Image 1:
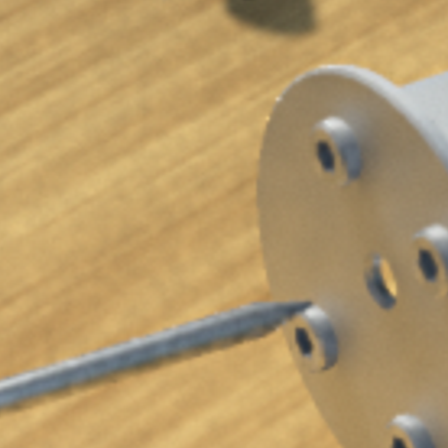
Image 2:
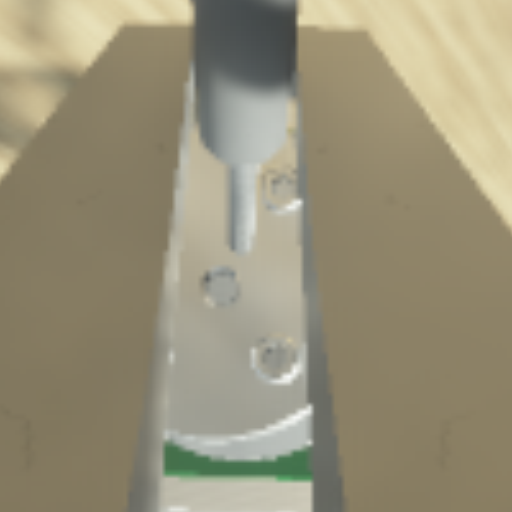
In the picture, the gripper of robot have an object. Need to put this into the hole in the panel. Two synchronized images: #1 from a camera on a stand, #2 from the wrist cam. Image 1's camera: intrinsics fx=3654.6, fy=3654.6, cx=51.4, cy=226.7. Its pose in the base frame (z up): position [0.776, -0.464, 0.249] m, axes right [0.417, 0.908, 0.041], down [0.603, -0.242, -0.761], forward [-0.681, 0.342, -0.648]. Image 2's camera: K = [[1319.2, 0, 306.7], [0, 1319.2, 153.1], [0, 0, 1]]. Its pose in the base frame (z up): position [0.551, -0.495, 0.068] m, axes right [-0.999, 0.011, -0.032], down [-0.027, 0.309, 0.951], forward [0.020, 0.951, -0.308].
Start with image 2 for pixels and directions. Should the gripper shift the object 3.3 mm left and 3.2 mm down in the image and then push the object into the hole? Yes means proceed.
No. Swing the object's back end 8 deg left and 5 deg down in the image, pivoting on its leading end. Then make that move, and guide it straight in.
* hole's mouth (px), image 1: [379, 280]
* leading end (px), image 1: [311, 303]
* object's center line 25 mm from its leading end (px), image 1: [57, 381]
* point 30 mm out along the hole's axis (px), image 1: [93, 381]
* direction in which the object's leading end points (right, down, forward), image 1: [0.93, -0.27, 0.24]
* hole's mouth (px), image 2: [221, 287]
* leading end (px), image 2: [240, 253]
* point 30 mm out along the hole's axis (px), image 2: [180, 228]
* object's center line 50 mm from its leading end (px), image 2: [243, 82]
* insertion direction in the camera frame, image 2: [0.09, 0.31, 0.95]
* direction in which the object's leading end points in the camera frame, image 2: [-0.05, 0.39, 0.92]
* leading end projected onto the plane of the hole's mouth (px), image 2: [246, 262]
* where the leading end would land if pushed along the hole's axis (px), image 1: [357, 287]
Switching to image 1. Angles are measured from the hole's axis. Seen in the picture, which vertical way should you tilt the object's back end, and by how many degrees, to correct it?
Down, 2°
